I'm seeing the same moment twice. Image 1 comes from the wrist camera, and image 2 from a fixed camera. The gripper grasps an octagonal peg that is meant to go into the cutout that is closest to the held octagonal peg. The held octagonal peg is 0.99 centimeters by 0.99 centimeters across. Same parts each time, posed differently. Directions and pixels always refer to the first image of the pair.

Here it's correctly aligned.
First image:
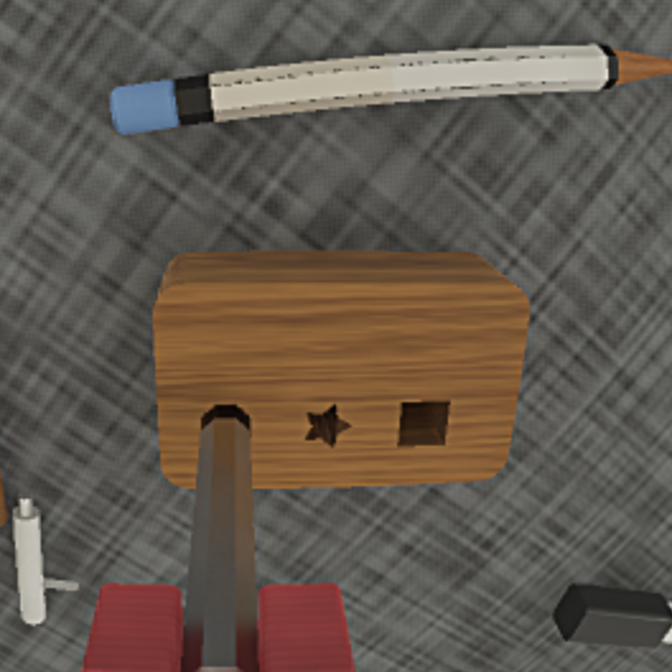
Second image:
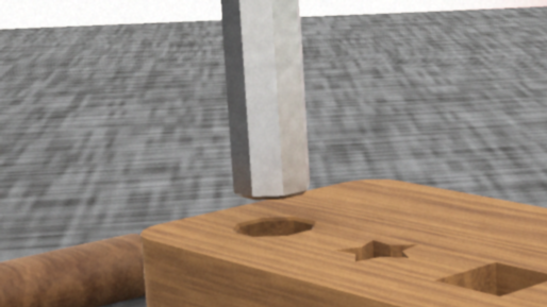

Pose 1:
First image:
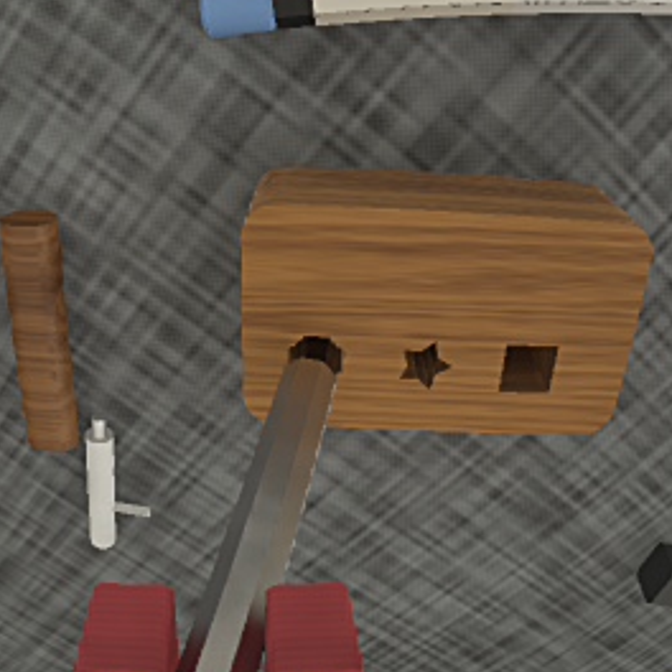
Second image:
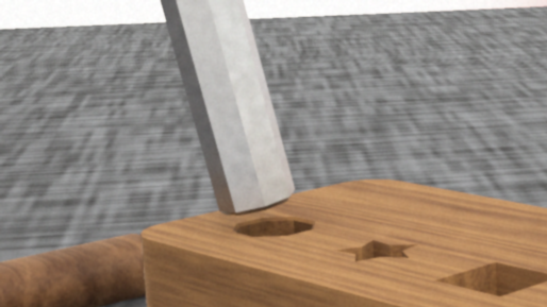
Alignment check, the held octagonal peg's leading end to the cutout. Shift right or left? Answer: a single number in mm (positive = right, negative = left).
+0.8

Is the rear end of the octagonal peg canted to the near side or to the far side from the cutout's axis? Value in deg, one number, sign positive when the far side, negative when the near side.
+8

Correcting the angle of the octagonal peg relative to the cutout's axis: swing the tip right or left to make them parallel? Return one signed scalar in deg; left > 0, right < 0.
+8

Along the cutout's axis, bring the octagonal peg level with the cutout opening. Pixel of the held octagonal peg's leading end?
[310, 368]

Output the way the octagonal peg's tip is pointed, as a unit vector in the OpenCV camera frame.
[0.26, -0.56, 0.79]

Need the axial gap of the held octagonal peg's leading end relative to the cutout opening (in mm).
3.2 mm

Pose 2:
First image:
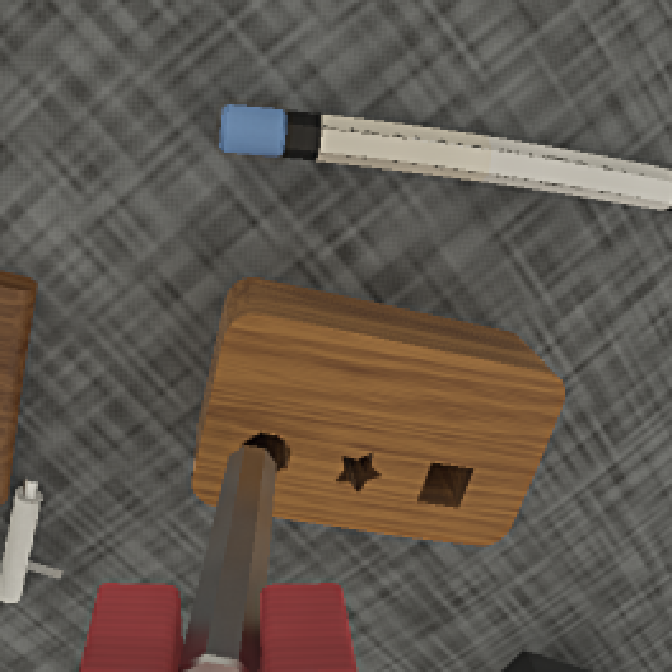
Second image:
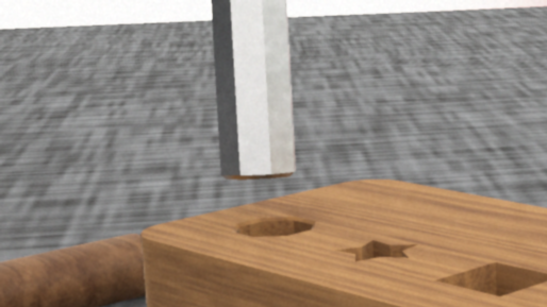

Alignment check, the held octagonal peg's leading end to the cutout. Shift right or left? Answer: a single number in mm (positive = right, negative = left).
+2.9

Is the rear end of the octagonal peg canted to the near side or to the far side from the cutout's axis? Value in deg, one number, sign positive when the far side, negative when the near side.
-7

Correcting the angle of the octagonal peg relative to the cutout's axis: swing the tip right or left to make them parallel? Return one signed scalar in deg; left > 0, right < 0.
+4

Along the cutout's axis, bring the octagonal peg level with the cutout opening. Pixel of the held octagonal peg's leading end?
[250, 452]

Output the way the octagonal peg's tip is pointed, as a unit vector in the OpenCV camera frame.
[0.08, -0.21, 0.97]

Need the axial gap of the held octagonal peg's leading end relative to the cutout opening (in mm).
6.4 mm

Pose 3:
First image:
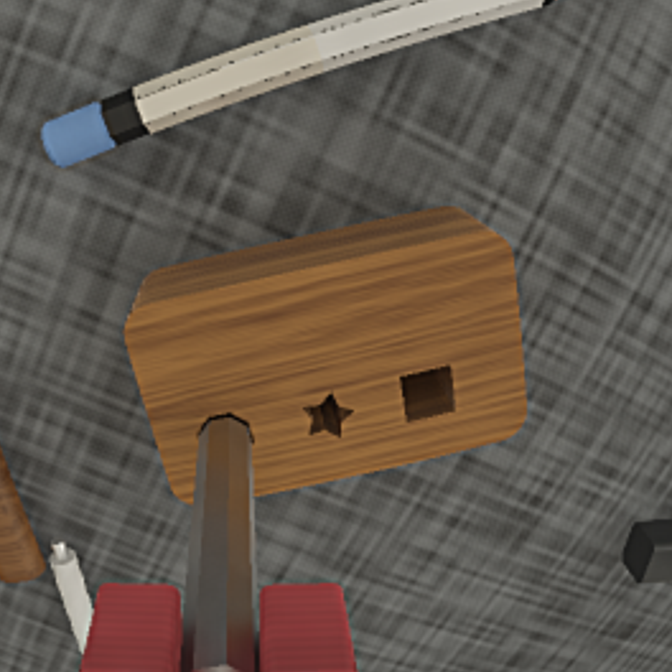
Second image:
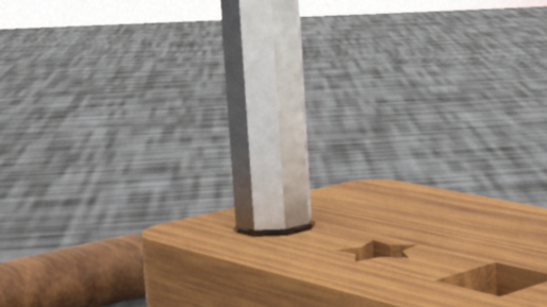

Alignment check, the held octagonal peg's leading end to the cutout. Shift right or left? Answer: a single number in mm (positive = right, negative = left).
0.0

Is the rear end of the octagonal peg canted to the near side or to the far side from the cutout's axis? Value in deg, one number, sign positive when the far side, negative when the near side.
0

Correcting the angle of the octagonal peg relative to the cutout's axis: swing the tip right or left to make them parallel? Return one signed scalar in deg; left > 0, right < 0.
0

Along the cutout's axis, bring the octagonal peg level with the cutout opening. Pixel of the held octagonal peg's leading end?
[225, 438]

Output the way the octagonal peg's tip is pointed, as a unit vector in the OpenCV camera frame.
[0.00, -0.33, 0.95]

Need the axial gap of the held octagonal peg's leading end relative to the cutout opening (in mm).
0.2 mm
